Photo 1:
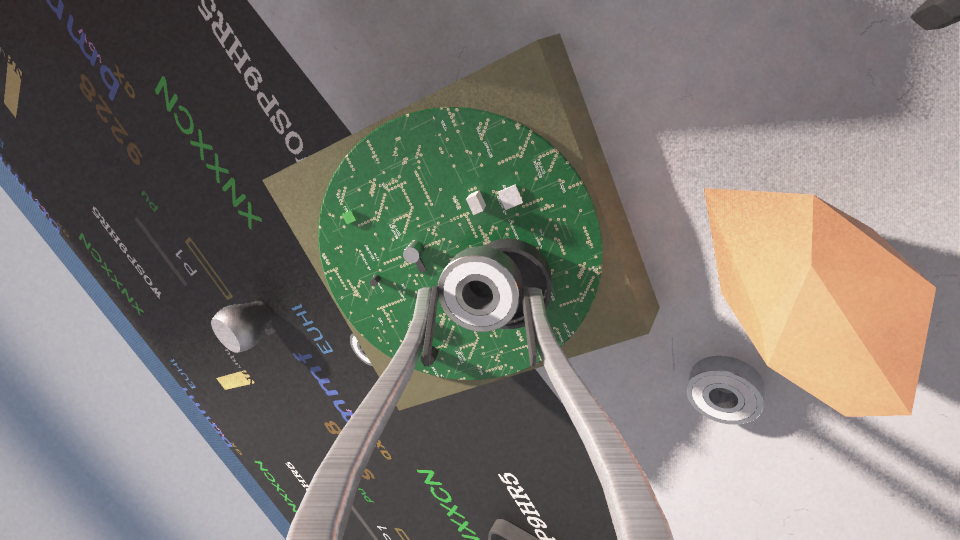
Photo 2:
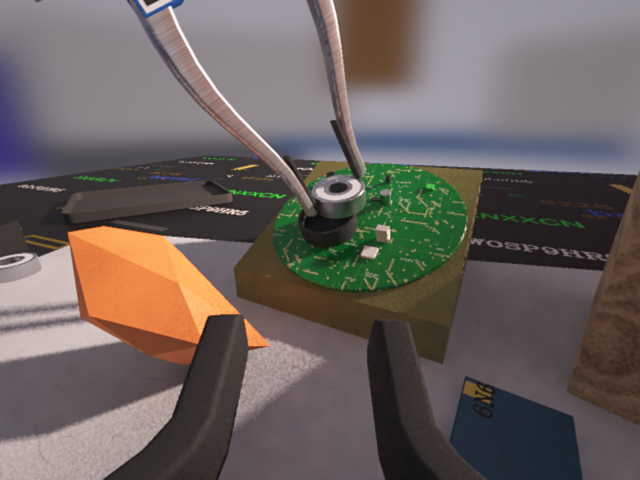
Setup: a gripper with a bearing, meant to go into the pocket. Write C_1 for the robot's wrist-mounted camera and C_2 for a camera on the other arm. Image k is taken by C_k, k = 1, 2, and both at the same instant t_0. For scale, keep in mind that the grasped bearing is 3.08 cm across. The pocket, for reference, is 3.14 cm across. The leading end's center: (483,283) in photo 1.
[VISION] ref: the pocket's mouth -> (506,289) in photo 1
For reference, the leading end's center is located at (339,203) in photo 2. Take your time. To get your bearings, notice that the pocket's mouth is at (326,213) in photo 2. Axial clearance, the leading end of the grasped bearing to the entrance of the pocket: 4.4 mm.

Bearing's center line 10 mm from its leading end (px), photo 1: (477,294)
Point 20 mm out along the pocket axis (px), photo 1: (501,312)
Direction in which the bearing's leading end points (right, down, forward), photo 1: [0.22, -0.37, 0.90]
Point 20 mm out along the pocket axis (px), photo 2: (319,186)
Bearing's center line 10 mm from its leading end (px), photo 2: (338,188)
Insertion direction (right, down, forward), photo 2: [0.20, 0.71, 0.67]
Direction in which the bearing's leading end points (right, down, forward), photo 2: [0.14, 0.76, 0.63]
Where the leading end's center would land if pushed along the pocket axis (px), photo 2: (341,208)
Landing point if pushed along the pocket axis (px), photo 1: (485,279)
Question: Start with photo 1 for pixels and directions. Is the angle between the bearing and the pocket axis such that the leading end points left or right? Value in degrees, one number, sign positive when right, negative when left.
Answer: 5
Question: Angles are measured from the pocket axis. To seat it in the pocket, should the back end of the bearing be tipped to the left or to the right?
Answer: right
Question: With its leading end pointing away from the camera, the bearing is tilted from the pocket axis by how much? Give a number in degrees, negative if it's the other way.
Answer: -2
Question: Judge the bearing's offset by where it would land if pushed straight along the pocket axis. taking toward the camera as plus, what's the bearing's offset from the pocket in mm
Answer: +1.9 mm
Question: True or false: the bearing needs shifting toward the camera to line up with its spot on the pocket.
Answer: False
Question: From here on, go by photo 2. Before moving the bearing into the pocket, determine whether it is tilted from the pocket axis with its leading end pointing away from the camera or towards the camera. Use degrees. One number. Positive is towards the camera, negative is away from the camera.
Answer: 3
